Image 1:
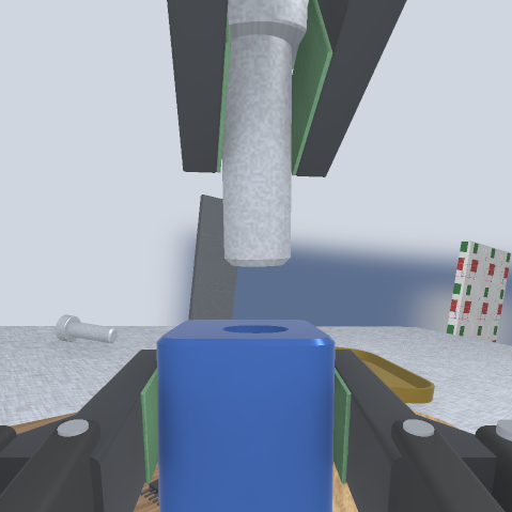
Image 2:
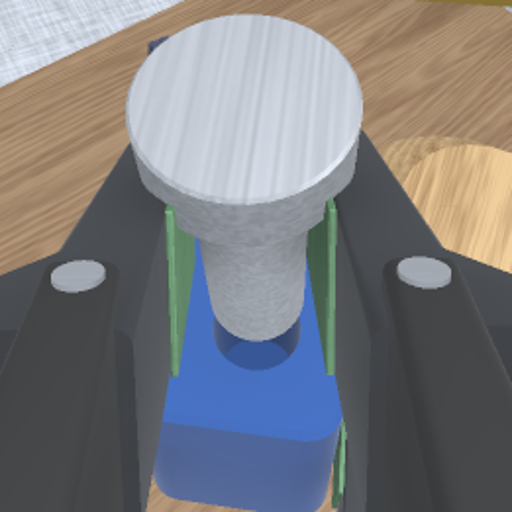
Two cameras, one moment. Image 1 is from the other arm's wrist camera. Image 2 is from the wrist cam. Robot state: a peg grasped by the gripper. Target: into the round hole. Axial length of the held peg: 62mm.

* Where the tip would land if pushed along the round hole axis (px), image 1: [257, 330]
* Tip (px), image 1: [257, 264]
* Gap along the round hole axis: 17.3 mm
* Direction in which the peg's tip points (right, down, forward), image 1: [0.01, 0.98, 0.18]
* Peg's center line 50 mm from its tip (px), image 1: [255, 55]
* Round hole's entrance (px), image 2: [256, 326]
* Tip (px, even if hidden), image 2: [257, 297]
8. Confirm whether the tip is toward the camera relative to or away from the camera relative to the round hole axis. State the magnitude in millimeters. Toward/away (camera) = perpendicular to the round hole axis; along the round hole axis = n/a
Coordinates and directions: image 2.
Toward, 2.8 mm
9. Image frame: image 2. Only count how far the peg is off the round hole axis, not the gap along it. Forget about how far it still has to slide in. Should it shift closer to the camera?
No
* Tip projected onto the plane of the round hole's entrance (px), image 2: [257, 339]
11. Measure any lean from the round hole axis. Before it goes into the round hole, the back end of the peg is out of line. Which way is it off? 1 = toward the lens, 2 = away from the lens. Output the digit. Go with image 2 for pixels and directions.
1
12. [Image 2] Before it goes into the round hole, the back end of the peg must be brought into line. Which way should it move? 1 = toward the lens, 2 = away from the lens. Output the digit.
2
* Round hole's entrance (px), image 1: [255, 328]
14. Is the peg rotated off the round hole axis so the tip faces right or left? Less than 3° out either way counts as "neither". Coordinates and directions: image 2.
neither
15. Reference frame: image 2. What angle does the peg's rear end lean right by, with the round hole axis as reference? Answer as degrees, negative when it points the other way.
-2
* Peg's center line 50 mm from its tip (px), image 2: [247, 150]
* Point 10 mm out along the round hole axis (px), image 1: [255, 292]
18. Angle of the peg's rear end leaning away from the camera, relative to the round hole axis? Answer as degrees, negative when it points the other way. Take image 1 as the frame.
-6
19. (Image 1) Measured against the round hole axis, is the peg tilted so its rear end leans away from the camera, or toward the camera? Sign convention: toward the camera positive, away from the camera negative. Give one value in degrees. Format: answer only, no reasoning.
6
